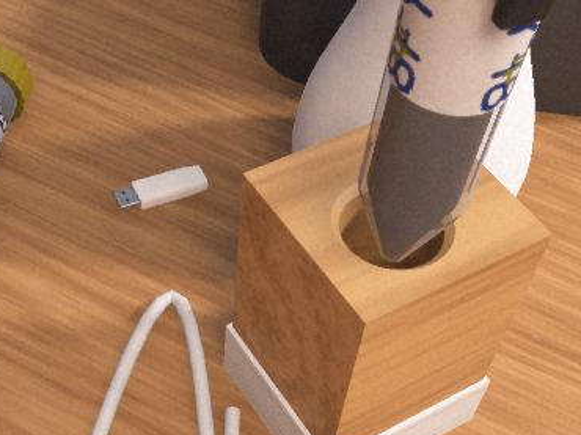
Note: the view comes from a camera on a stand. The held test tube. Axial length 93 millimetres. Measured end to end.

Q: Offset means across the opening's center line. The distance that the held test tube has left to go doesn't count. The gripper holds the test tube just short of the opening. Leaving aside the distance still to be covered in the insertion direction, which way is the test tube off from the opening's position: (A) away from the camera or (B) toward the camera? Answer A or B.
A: B
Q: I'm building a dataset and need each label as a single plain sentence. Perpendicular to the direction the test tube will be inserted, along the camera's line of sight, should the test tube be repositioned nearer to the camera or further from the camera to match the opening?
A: It should be repositioned further from the camera.
